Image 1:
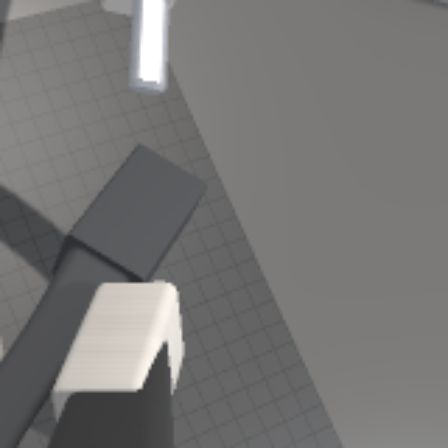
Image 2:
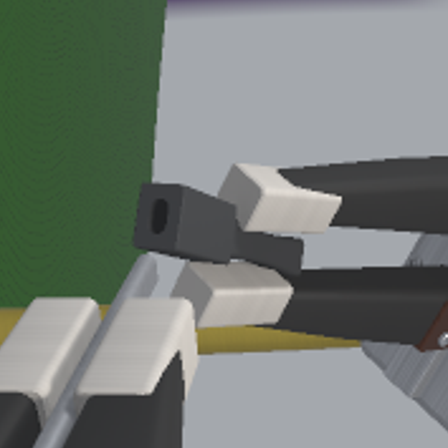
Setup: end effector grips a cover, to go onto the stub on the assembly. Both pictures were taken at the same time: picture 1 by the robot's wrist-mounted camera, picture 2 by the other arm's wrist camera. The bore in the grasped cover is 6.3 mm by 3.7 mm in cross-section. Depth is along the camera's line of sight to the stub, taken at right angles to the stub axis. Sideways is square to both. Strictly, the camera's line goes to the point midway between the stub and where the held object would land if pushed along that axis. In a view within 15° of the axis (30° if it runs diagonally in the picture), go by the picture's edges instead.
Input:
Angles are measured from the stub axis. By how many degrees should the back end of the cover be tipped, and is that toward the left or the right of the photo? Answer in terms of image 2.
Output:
29°, toward the left.

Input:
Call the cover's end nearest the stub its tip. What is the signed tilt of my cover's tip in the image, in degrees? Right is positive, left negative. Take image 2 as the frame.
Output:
-29°

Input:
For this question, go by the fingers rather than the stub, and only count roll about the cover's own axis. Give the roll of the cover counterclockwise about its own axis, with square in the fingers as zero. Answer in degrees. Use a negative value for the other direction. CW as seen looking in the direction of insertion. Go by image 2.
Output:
-29

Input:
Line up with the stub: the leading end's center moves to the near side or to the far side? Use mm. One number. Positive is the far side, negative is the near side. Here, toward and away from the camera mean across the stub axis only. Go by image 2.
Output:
+2

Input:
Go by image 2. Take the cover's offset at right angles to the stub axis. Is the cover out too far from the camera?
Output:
No

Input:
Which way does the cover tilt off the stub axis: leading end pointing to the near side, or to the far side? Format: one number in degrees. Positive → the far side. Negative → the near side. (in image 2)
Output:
-19

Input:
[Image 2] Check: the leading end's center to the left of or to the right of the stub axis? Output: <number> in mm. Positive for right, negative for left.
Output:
-3

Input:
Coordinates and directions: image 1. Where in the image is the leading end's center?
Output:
[163, 183]

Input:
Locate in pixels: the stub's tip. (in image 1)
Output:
[147, 90]

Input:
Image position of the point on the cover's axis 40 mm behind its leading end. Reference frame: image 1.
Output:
[31, 369]

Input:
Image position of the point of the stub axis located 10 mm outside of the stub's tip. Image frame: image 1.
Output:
[145, 149]

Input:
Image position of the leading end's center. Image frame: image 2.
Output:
[158, 216]

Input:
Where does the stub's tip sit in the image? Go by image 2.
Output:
[148, 268]

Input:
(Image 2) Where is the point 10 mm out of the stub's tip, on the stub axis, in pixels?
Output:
[161, 244]

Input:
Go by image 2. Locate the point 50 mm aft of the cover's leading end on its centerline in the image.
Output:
[266, 250]

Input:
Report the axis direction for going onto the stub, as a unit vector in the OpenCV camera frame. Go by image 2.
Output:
[0.00, 0.44, -0.90]

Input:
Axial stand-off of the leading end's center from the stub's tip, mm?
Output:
14 mm

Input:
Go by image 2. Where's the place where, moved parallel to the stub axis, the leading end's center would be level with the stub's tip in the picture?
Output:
[138, 249]

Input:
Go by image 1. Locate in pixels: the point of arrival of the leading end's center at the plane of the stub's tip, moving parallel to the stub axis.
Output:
[166, 98]

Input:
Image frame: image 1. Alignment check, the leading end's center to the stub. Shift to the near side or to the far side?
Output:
Near side

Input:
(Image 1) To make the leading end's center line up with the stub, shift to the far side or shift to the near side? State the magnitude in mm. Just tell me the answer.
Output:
Near side, 2 mm
